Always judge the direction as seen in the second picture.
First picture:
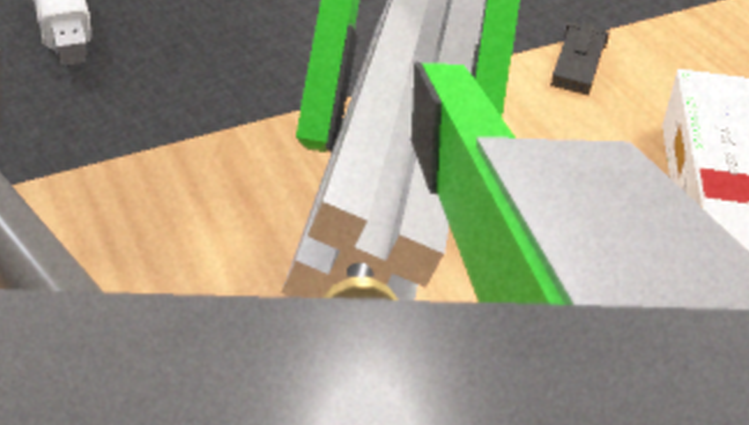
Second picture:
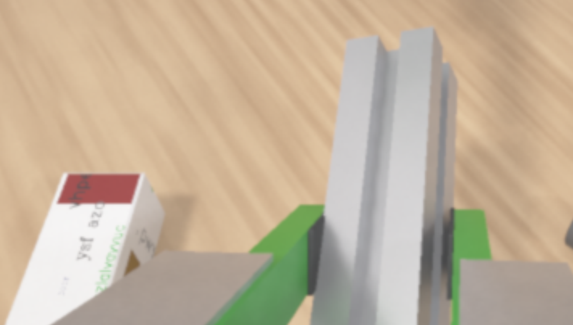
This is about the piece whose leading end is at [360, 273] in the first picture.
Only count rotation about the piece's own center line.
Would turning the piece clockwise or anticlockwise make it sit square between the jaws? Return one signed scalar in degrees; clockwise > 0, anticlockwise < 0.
+16
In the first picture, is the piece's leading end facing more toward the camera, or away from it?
toward
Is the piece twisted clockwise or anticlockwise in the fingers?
anticlockwise
